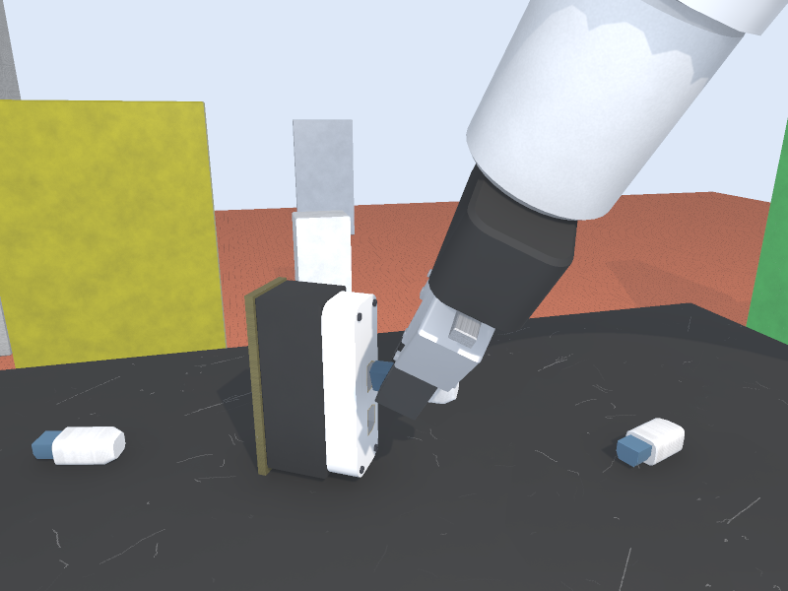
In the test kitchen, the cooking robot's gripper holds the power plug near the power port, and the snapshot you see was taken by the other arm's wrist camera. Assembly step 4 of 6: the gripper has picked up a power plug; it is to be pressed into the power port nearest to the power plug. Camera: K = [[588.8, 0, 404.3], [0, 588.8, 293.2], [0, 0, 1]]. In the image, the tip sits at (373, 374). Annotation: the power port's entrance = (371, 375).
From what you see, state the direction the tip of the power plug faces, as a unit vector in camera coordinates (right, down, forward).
[-0.96, -0.08, 0.26]
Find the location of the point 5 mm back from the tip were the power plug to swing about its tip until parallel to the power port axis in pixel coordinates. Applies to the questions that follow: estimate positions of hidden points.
(382, 375)
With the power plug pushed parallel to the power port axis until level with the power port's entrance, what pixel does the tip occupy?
(371, 373)
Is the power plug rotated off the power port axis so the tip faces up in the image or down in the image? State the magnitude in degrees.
1 degree down
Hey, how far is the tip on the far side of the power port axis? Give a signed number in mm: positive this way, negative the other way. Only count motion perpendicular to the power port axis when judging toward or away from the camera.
0.0
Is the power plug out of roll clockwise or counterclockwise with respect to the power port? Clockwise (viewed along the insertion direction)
counterclockwise
